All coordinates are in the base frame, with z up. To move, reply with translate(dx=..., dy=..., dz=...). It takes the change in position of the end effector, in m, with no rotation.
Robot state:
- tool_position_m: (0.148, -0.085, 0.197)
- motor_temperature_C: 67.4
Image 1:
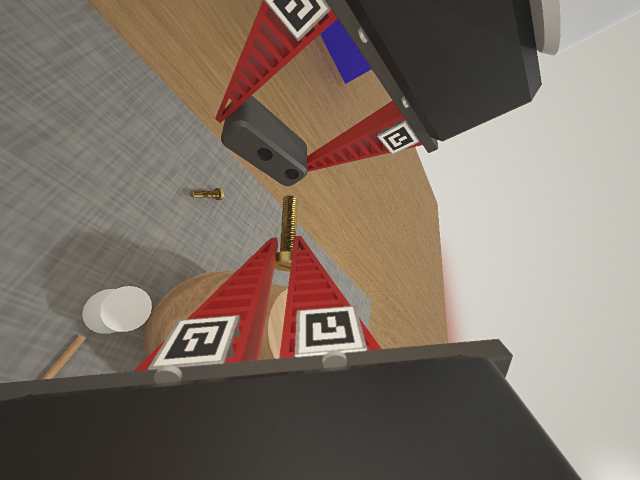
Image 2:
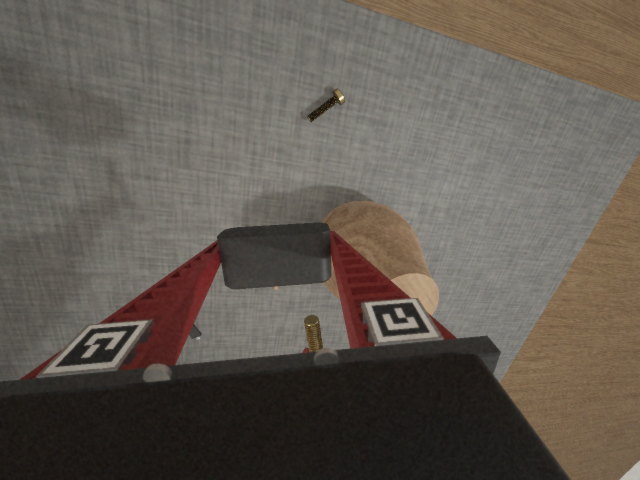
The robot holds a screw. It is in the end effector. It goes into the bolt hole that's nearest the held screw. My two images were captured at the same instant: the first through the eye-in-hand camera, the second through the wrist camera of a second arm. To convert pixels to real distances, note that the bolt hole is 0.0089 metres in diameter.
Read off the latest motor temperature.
67.4 C
